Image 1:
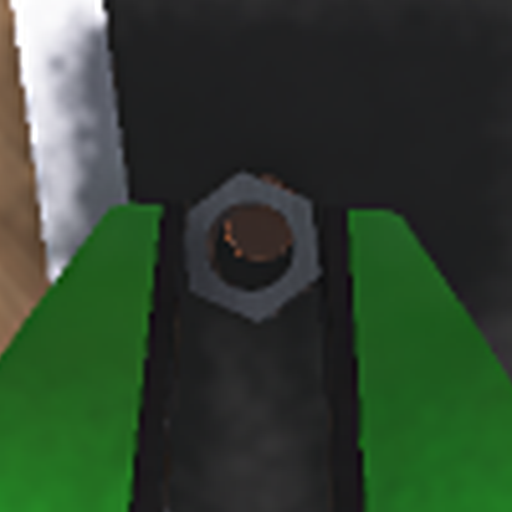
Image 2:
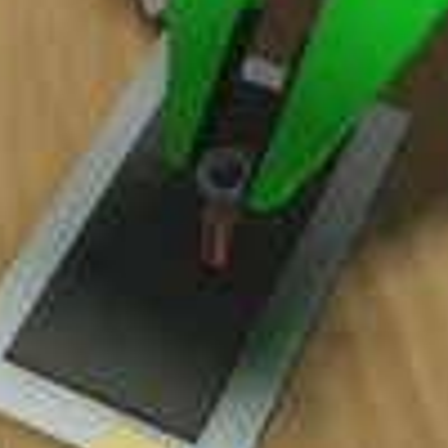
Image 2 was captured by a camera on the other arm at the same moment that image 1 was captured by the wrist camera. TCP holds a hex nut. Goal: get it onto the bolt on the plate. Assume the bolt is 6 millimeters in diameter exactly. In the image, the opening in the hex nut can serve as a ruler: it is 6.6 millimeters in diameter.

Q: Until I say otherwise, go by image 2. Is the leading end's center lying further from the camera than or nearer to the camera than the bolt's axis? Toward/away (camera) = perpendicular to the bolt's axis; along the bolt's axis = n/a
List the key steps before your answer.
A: Leading end at [225, 184], bolt at [219, 211]
Gap along the axis ≈ 6.8 mm
Pushed straight on, it lands at [223, 206]
Its miss has a component of 4.6 px further from the camera
Scale that way ≈ 4.4 px/mm
Offset = 4.6 / 4.4 = 1.0 mm
Final answer: Further
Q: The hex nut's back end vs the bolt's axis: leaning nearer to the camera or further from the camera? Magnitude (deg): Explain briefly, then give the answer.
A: If it were straight, the hex nut would be seen about 37° from end-on
It's seen about 25° from end-on
Its back end leans 37 - 25 = 12° nearer to the camera, so its leading end points further from the camera
Final answer: Nearer, 12 degrees
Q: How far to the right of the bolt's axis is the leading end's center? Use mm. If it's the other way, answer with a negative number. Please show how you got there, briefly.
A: Leading end at [225, 184], bolt at [219, 211]
Gap along the axis ≈ 6.8 mm
Pushed straight on, it lands at [223, 206]
Its miss has a component of 3.1 px to the right
Scale that way ≈ 5.41 px/mm
Offset = 3.1 / 5.41 = 0.6 mm
Final answer: 0.6
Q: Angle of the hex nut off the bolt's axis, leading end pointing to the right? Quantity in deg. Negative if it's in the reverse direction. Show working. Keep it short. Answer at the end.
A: Leading end at [225, 184]
10 mm back along its center line: [225, 160]
If it were straight, that would be at [228, 151]
The difference has a component of 1.6 px to the left
At about 5.71 px/mm, that's 1.6 / 5.71 = 0.3 mm
Its back end leans asin(0.3 / 10) = 2° that way, so its leading end points to the right
Final answer: 2
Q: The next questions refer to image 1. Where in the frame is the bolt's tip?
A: [260, 225]
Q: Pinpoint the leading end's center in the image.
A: [257, 250]
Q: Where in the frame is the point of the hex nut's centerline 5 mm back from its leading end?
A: [250, 246]
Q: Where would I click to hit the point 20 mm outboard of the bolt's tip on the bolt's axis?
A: [250, 257]
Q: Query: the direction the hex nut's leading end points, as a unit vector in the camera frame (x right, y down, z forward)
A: [0.14, 0.21, 0.97]
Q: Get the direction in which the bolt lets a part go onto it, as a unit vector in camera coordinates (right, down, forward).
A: [0.07, 0.02, 1.00]
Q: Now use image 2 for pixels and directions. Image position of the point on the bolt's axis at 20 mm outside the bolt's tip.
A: [225, 144]
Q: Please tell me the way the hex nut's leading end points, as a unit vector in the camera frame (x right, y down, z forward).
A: [0.05, 0.45, 0.89]
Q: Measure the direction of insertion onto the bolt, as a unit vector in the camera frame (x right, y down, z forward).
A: [0.00, 0.62, 0.79]
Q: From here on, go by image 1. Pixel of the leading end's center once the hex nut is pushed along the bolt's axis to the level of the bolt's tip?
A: [260, 240]
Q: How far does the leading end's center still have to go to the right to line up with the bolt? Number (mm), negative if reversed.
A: 0.0
